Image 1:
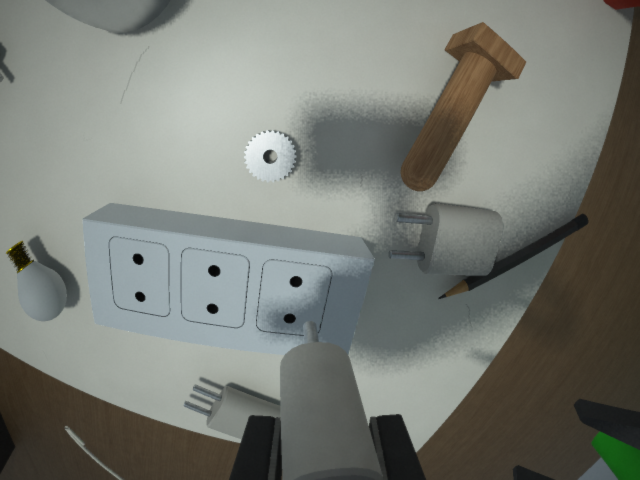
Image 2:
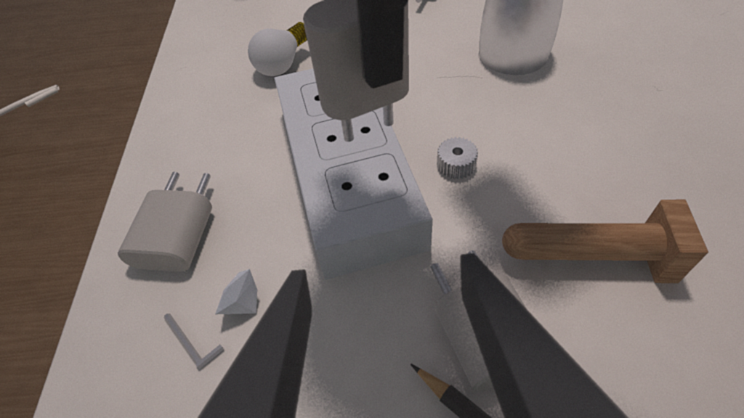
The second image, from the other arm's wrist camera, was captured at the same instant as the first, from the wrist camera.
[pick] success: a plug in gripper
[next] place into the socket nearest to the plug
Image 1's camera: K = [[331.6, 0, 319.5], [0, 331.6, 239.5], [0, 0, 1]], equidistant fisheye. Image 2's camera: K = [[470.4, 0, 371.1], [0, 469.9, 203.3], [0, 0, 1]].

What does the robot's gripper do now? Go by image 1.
Turn the plug 10 degrees clockwise, as seen from its rear end. Shift the plug 5 mm left and 3 mm away from the camera. Then push it straight in.
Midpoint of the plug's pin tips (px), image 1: (309, 348)
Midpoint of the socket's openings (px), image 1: (292, 300)
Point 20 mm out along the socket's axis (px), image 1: (294, 327)
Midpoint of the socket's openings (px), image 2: (365, 181)
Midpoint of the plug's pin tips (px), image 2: (369, 131)
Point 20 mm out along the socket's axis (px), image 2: (361, 154)
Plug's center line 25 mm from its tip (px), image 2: (364, 85)
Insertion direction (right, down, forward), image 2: [0.07, 0.60, 0.80]
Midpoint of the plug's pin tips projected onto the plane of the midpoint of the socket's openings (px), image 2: (374, 185)
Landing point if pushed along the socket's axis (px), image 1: (303, 294)
